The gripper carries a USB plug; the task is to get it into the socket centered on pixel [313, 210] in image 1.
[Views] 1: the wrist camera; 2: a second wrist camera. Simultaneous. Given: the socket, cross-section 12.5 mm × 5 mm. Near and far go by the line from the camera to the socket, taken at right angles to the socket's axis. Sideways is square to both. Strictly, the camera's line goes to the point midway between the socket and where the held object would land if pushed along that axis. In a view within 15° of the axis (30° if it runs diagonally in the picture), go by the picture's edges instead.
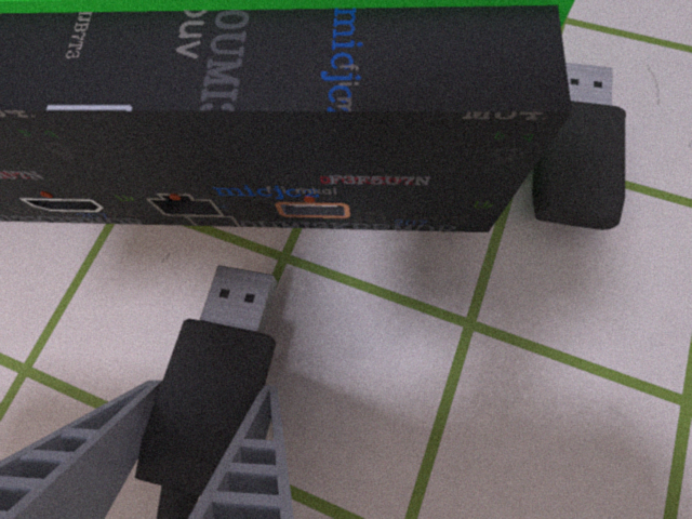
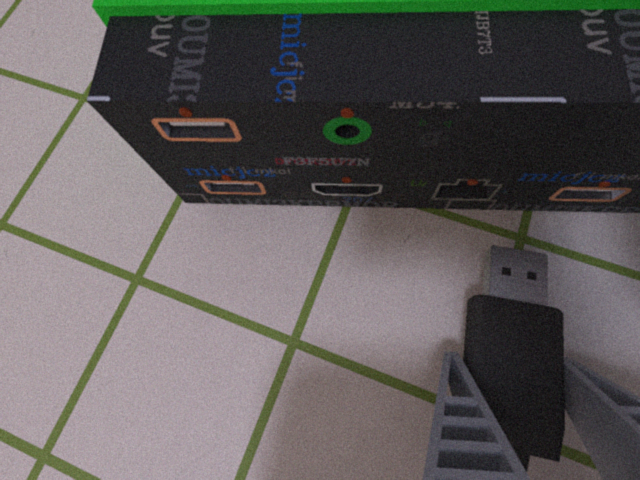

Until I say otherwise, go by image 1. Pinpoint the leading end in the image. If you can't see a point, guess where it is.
(248, 273)

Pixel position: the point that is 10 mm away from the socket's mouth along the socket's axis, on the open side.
(309, 258)

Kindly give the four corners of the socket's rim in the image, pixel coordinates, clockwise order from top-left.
(279, 204), (343, 205), (345, 215), (284, 214)

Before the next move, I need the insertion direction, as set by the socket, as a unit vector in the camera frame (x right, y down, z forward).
[0.05, -0.95, 0.31]

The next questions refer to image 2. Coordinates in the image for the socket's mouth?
(588, 194)

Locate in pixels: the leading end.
(515, 252)

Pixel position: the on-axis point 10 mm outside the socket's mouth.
(596, 238)

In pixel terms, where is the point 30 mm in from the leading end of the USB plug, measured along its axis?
(511, 392)

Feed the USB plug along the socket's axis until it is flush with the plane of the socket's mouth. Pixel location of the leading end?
(510, 205)

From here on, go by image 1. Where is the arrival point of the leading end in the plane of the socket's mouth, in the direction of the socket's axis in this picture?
(254, 222)

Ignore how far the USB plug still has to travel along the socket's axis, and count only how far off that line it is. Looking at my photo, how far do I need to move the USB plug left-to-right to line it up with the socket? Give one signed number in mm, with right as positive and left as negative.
+11.7 mm

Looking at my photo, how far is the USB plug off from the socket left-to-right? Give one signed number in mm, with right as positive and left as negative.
-11.7 mm

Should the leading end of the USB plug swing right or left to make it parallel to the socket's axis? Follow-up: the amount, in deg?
Left, 9°

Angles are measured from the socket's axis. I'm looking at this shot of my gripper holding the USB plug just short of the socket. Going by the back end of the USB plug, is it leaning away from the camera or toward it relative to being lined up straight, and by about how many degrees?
Toward the camera, 2°

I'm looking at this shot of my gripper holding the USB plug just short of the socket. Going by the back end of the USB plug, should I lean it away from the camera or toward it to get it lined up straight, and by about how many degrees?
Away from the camera, 2°

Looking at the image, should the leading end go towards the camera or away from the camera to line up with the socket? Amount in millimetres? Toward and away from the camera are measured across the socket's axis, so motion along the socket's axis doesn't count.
Towards, 9.8 mm

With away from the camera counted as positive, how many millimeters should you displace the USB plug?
-9.8 mm
